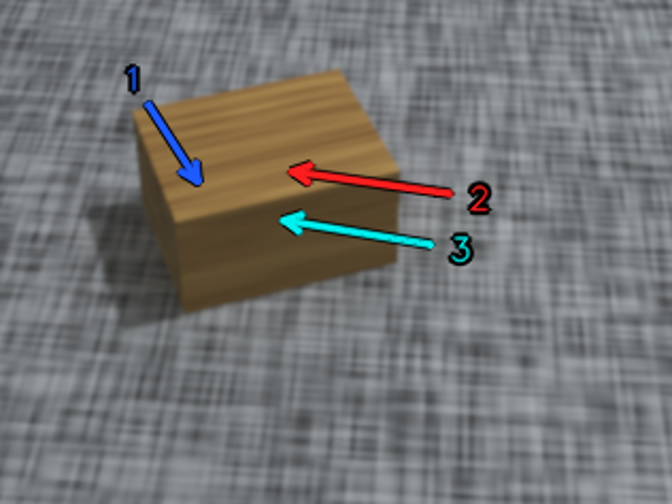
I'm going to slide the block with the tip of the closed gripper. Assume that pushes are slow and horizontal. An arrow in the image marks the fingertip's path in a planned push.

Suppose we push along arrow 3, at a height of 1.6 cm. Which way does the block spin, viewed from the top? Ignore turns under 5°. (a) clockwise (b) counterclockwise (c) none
c
